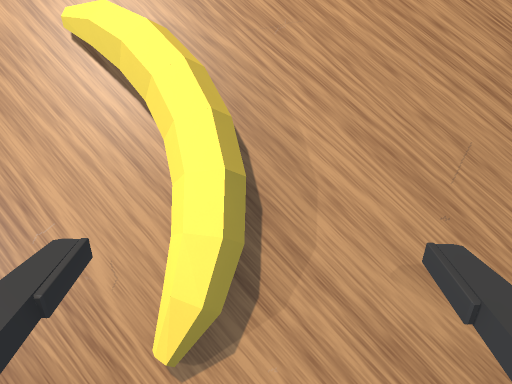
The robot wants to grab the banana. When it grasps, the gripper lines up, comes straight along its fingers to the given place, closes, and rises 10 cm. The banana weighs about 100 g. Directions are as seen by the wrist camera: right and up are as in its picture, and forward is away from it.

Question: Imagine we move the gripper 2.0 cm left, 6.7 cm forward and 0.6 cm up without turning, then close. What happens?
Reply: It's held firmly, and lifts cleanly.

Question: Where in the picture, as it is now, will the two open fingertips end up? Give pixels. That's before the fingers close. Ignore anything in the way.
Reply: (115, 210) and (307, 213)

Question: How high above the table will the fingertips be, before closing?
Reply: 1.0 cm

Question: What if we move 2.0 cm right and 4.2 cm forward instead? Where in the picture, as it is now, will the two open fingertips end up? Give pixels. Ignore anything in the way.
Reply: (196, 229) and (423, 232)

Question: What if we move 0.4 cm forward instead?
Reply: (99, 244) and (415, 248)

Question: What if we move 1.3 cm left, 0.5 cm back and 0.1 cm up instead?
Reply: (27, 244) and (377, 249)
